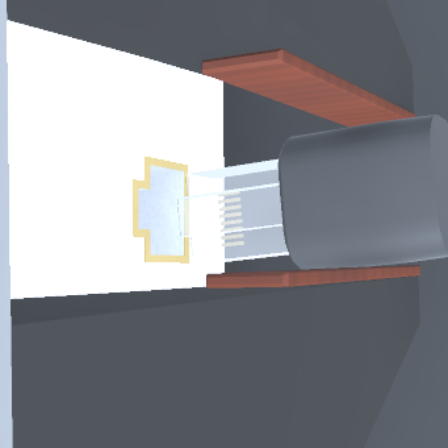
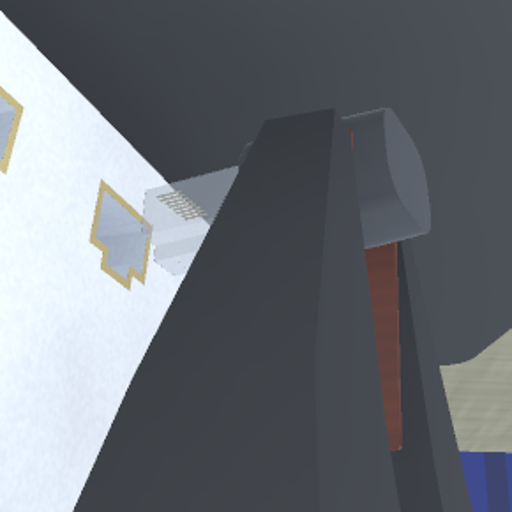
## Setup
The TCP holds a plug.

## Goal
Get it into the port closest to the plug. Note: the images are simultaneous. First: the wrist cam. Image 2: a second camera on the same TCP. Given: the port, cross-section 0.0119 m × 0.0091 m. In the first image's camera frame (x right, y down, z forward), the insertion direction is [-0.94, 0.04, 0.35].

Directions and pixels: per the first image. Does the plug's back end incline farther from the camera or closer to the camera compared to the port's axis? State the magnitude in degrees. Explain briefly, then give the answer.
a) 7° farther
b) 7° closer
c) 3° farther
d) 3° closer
Tip at [202, 219]
30 mm back along its center line: [415, 190]
If it were straight, that would be at [412, 207]
The difference has a component of 4.9 px farther from the camera
At about 2.89 px/mm, that's 4.9 / 2.89 = 1.7 mm
Its back end leans asin(1.7 / 30) = 3° that way, so its tip points closer to the camera
So: c
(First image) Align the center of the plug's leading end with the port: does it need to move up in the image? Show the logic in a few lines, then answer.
Tip at [202, 219], port at [167, 211]
Gap along the axis ≈ 5.7 mm
Pushed straight in, it lands at [167, 221]
Its miss has a component of 9.9 px down in the image
Scale that way ≈ 7.35 px/mm
Offset = 9.9 / 7.35 = 1.3 mm
So: yes
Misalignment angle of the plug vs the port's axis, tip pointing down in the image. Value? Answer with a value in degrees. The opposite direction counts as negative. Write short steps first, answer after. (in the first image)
Tip at [202, 219]
30 mm back along its center line: [415, 190]
If it were straight, that would be at [412, 207]
The difference has a component of 17.0 px up in the image
At about 8.33 px/mm, that's 17.0 / 8.33 = 2.0 mm
Its back end leans asin(2.0 / 30) = 4° that way, so its tip points down in the image
So: +4
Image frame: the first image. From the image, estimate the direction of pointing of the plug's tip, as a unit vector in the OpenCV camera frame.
[-0.95, 0.11, 0.30]
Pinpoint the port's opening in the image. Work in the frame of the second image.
[123, 233]
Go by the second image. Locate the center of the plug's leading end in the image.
[166, 231]
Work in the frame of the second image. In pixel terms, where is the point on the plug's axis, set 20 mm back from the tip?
[302, 197]
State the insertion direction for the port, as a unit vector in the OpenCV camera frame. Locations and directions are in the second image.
[-0.96, 0.18, 0.24]
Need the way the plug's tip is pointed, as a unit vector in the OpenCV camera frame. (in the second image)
[-0.93, 0.26, 0.27]
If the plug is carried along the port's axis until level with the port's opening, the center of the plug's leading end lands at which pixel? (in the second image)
[128, 237]
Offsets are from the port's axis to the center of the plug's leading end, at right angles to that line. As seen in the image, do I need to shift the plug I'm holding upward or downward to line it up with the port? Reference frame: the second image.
upward
